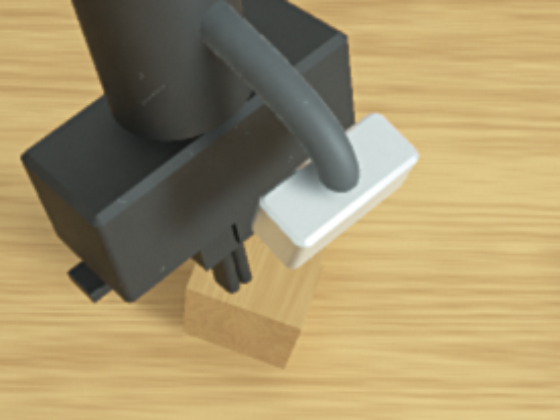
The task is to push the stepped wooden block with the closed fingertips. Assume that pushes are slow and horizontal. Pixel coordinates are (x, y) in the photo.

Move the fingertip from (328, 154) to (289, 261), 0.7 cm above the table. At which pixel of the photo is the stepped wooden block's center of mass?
(254, 287)

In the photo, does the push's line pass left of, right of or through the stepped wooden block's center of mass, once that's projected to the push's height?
Right of it

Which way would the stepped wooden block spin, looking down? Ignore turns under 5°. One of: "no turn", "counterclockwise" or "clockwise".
clockwise
